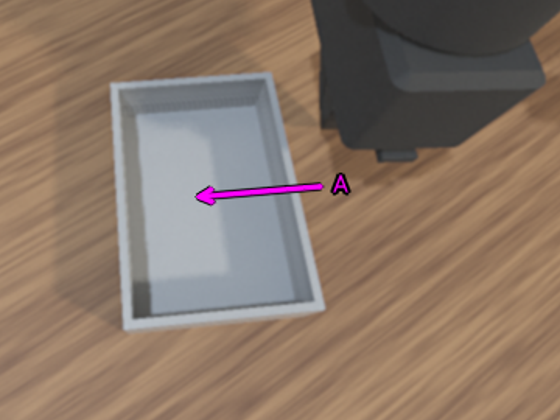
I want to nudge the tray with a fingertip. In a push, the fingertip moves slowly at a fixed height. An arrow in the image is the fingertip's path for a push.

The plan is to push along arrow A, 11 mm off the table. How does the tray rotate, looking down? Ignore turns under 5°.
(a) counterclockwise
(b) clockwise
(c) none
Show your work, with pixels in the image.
The push goes from (320, 186) to (199, 196).
In the image, it goes mostly left.
The center of mass is at (202, 199).
The push's line passes through the center of mass.
Pushing left, through the center of mass, slides it with almost no turn.
Answer: c
